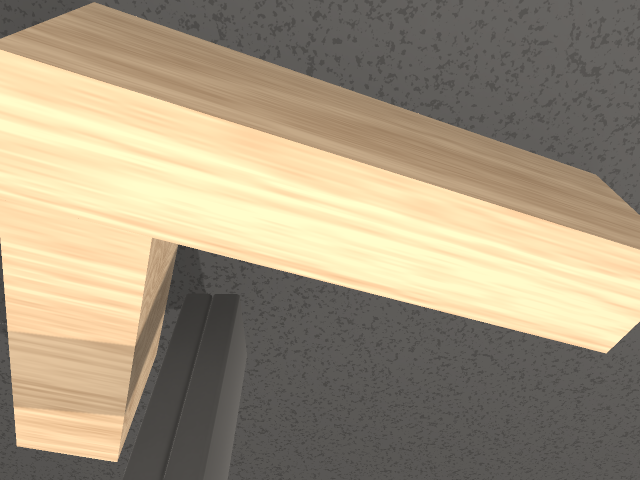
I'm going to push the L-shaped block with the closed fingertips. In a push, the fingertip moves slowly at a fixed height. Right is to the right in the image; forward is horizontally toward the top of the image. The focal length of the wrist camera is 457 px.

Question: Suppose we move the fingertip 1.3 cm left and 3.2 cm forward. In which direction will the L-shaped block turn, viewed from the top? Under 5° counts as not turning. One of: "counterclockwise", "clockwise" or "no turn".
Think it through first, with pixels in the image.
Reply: The push goes from [218, 325] to [132, 212].
In the image, it goes mostly up.
The center of mass is at [248, 235]. Projected to the push's height, it's at [249, 229].
The push's line passes left of the center of mass.
Pushing up, left of the center of mass, turns it clockwise.
Answer: clockwise

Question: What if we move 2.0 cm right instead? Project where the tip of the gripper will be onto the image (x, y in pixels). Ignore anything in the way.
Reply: [304, 324]
